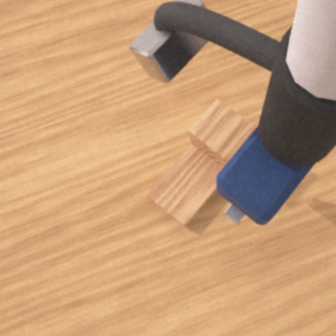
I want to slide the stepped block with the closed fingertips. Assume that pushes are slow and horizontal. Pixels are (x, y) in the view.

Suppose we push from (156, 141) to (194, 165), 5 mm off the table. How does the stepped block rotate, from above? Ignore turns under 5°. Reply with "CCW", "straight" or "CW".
CCW
